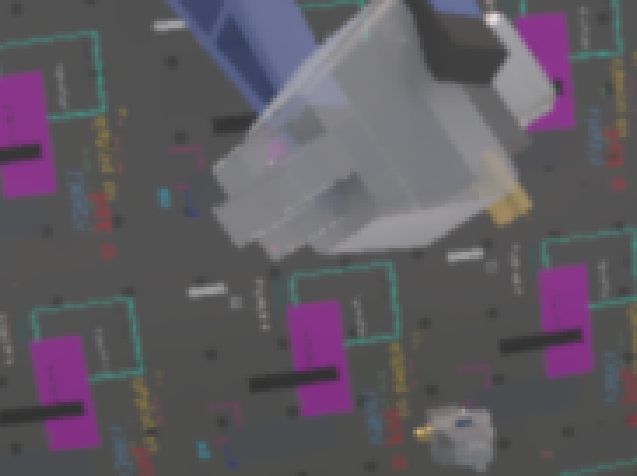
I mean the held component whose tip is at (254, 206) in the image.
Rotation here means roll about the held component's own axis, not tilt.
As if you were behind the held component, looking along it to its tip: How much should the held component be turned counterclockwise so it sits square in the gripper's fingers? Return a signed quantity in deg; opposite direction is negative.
-19
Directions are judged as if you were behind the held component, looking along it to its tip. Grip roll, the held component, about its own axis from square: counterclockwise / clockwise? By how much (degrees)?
counterclockwise, 19°
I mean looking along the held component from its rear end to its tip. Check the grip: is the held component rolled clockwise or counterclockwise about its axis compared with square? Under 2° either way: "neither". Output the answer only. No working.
counterclockwise
